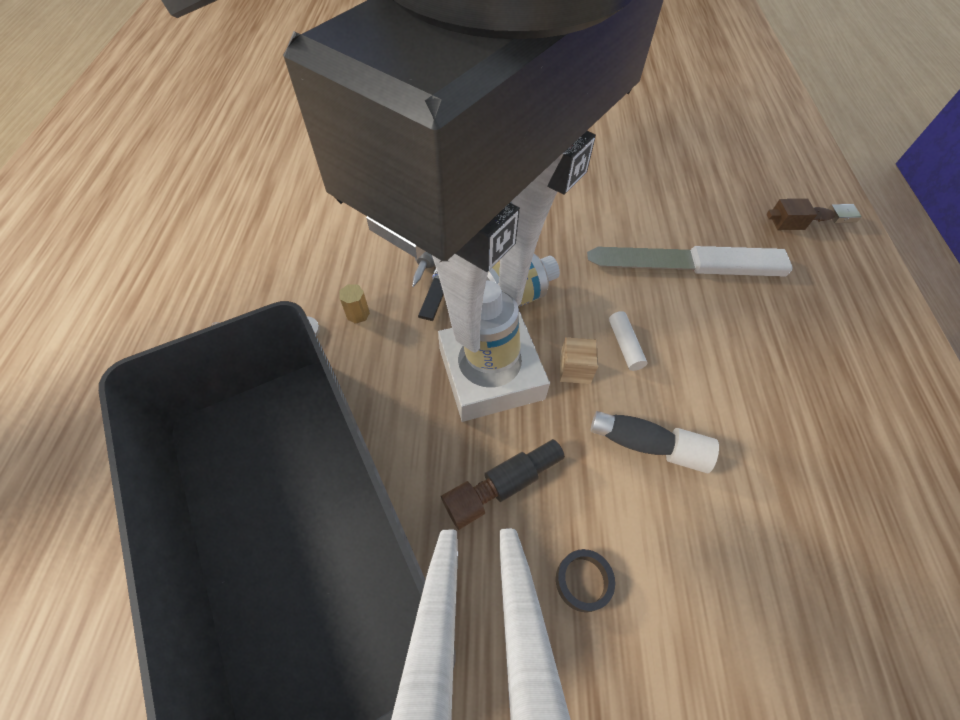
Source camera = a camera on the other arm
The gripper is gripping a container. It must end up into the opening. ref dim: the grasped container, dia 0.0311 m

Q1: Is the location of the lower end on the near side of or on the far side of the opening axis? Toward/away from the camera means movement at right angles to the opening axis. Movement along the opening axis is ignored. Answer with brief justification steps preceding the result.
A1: Lower end at (493, 353), opening at (489, 359)
Gap along the axis ≈ 3.2 mm
Pushed straight in, it lands at (492, 356)
Its miss has a component of 3.6 px to the far side
Scale that way ≈ 1.49 px/mm
Offset = 3.6 / 1.49 = 2.4 mm
So: Far side

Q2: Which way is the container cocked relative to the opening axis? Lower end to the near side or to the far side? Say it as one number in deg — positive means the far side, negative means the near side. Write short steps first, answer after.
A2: Lower end at (493, 353)
30 mm back along its center line: (488, 317)
If it were straight, that would be at (495, 321)
The difference has a component of 4.7 px to the far side
At about 1.58 px/mm, that's 4.7 / 1.58 = 3.0 mm
Its back end leans asin(3.0 / 30) = 6° that way, so its lower end points to the near side
So: -6

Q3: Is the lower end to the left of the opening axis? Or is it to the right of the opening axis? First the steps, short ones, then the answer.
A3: Lower end at (493, 353), opening at (489, 359)
Gap along the axis ≈ 3.2 mm
Pushed straight in, it lands at (492, 356)
Its miss has a component of 2.7 px right
Scale that way ≈ 1.76 px/mm
Offset = 2.7 / 1.76 = 1.5 mm
So: Right

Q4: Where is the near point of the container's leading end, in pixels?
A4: (491, 372)

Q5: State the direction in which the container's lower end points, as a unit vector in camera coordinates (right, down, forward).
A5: [0.10, 0.61, 0.79]

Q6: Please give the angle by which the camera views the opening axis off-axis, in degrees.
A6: 31

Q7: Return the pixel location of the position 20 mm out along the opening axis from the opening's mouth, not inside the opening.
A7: (491, 339)

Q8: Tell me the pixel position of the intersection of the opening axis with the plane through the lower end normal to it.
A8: (490, 356)

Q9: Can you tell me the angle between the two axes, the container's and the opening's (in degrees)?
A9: 9
